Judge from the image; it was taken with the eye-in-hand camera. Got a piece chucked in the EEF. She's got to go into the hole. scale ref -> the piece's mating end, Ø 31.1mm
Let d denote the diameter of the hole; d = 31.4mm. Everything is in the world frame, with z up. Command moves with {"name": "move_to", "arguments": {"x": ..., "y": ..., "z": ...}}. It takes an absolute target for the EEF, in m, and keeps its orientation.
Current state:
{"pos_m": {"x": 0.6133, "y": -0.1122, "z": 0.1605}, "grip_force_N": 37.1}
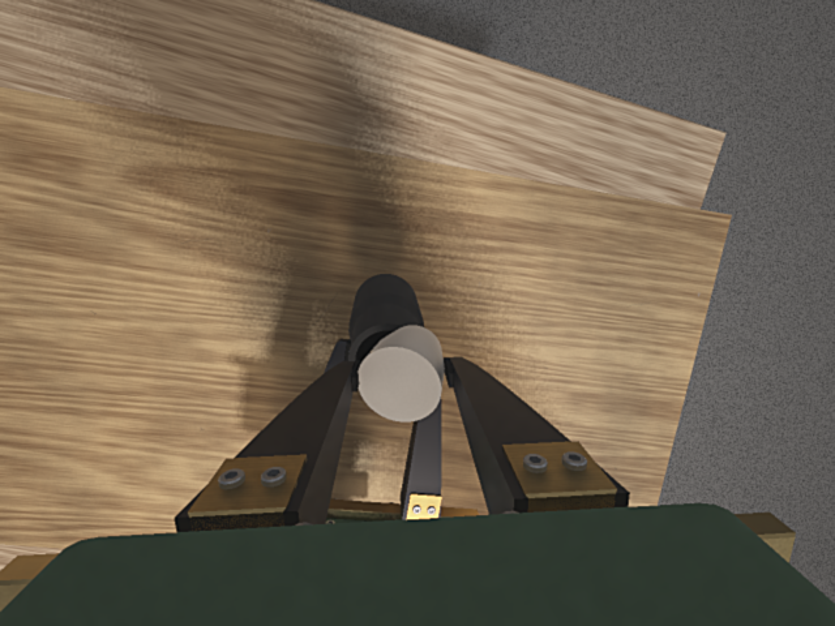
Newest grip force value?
37.1 N
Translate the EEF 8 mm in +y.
{"name": "move_to", "arguments": {"x": 0.6133, "y": -0.1042, "z": 0.1605}}
